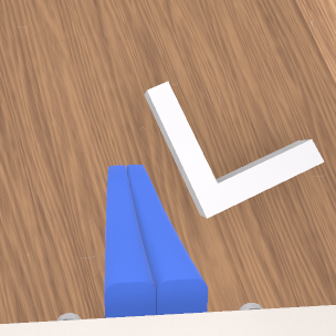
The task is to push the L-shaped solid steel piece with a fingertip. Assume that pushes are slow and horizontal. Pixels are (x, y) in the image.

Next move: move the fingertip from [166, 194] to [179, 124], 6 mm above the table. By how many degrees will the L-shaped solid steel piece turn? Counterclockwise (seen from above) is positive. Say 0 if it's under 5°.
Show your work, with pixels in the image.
In the image, it goes mostly up.
The center of mass is at [219, 158].
The push's line passes left of the center of mass.
Pushing up, left of the center of mass, turns it clockwise.
Answer: -19
